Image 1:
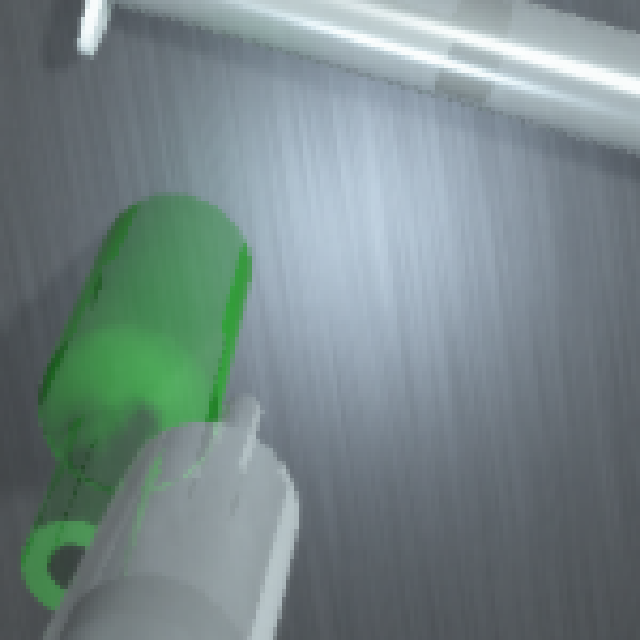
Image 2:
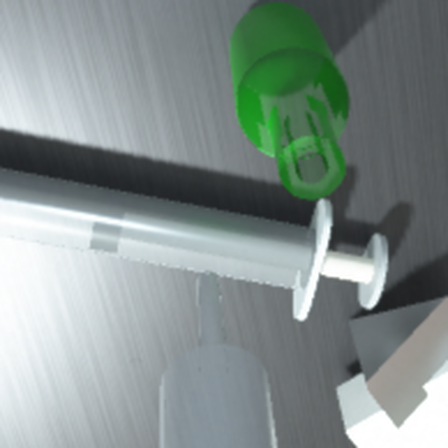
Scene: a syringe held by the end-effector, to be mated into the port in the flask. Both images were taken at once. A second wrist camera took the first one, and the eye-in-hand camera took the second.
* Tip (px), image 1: [243, 411]
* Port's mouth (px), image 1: [73, 567]
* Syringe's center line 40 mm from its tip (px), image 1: [179, 591]
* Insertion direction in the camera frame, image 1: [0.12, -0.21, 0.97]
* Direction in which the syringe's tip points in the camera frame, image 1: [0.14, -0.05, 0.99]
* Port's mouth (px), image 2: [311, 168]
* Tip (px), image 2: [208, 279]
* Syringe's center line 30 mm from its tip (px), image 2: [216, 412]
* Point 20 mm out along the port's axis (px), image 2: [327, 220]
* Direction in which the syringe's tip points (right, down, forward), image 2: [-0.14, -0.57, 0.81]
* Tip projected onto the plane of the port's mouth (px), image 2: [208, 278]
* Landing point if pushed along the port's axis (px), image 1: [243, 409]
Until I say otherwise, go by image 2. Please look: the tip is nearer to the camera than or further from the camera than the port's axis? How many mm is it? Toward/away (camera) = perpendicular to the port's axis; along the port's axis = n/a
Further, 16.2 mm
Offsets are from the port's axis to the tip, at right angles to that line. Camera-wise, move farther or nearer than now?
Nearer
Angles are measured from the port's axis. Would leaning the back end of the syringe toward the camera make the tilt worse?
No
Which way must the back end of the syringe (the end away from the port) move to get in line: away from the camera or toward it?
Toward it
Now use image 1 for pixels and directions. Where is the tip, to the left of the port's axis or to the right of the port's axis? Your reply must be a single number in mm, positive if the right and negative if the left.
+11.6
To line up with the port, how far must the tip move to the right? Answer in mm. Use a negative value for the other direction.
-11.6
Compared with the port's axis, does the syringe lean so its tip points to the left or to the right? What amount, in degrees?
Right, 3°
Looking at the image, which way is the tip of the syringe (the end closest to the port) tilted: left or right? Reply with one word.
right
